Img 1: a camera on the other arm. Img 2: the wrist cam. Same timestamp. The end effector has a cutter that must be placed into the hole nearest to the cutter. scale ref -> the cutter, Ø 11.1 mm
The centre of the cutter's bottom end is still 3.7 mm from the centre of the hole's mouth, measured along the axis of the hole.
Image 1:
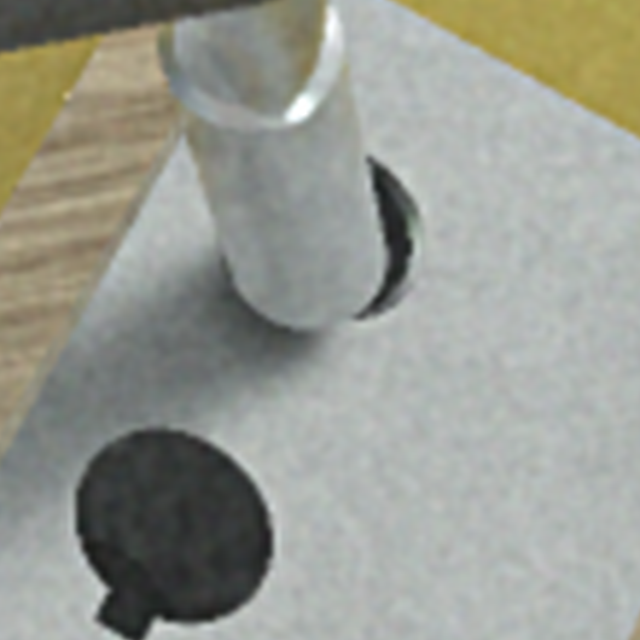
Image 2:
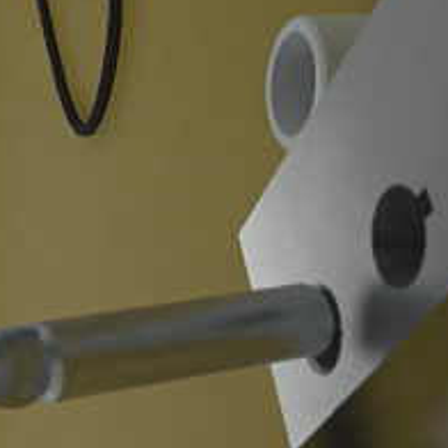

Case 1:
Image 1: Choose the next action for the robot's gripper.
Tilt the cutter's back end 20.8° right and 3.1° up in the image, pivoting on its leading end. Move the cutter 3.4 mm right and 3.7 mm up in the image. Then push it straight in.
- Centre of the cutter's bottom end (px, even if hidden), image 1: (307, 258)
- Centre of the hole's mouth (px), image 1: (330, 229)
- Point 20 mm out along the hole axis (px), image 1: (413, 126)
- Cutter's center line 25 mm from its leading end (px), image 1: (279, 155)
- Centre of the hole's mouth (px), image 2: (320, 329)
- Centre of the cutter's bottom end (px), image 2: (310, 318)
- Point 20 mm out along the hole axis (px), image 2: (192, 330)
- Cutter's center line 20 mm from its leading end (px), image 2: (203, 336)
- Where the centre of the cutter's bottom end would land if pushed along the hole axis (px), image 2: (334, 318)
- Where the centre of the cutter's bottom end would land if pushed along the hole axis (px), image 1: (293, 276)
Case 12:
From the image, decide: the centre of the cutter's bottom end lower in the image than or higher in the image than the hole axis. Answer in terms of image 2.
Higher
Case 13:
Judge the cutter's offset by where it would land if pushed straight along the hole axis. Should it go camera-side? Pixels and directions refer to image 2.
No.
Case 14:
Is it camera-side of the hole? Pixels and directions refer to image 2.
Yes.
